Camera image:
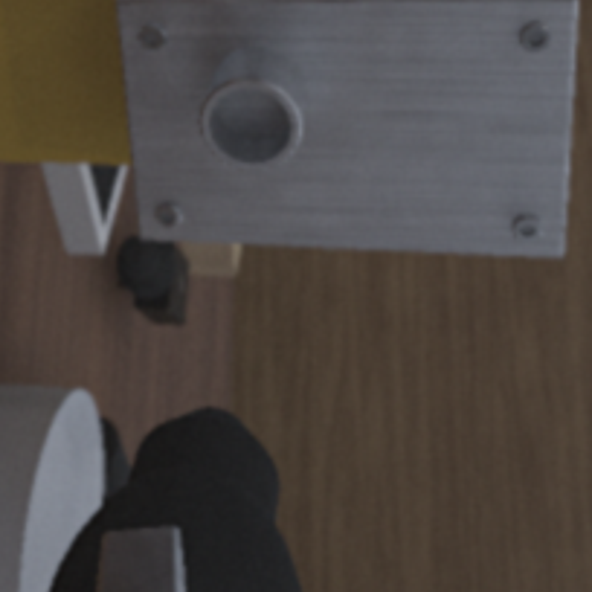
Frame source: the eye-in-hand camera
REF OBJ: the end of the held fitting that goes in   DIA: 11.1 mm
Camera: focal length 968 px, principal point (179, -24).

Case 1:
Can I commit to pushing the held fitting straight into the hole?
Not yet. Shift the held fitting 3 mm left and 4 mm away from the camera. Then slide it straight in.
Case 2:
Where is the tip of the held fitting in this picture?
(214, 434)
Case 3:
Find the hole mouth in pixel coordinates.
(249, 126)
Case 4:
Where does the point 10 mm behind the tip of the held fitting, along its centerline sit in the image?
(192, 542)
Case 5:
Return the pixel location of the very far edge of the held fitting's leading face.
(208, 459)
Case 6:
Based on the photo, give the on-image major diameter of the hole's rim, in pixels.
83 px
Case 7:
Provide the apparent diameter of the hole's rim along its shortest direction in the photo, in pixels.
73 px
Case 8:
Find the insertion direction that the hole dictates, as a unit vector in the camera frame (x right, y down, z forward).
[0.18, -0.31, 0.93]
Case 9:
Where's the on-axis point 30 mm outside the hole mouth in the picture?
(218, 252)
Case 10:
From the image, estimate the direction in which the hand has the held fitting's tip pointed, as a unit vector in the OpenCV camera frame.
[0.18, -0.31, 0.93]
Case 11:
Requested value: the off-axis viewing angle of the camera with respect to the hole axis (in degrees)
28.0 degrees
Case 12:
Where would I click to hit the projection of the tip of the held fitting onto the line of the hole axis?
(165, 461)
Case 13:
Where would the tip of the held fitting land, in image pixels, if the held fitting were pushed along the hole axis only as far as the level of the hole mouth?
(279, 106)
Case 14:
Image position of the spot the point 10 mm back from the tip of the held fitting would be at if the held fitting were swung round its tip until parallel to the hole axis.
(193, 542)
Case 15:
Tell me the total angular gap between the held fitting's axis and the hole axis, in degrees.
0.1 degrees
